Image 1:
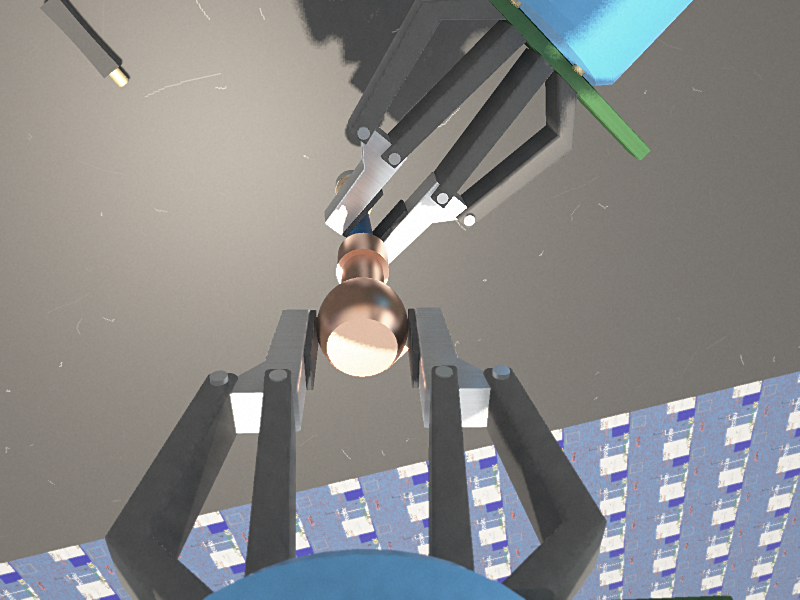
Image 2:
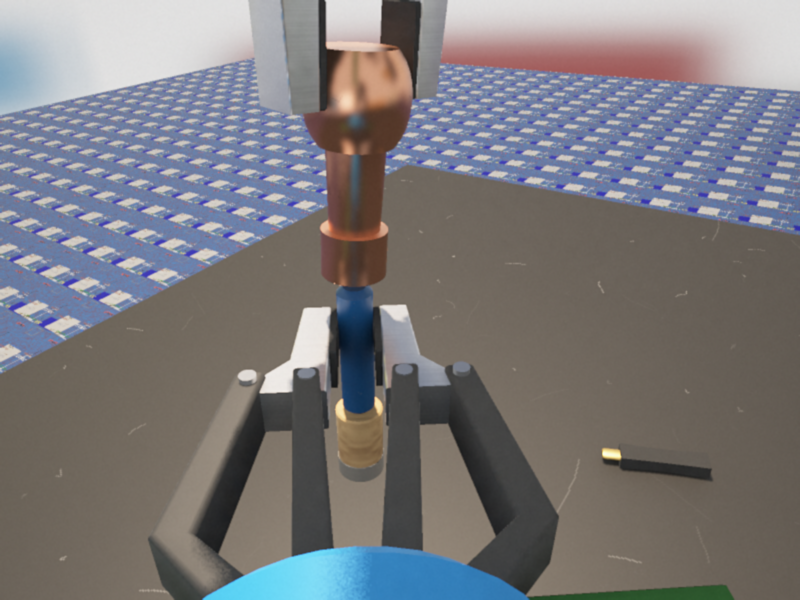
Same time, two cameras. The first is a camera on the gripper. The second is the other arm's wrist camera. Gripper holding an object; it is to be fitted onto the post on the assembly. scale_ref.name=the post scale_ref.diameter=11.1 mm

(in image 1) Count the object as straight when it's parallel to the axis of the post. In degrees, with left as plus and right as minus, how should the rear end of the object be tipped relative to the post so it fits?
-4°
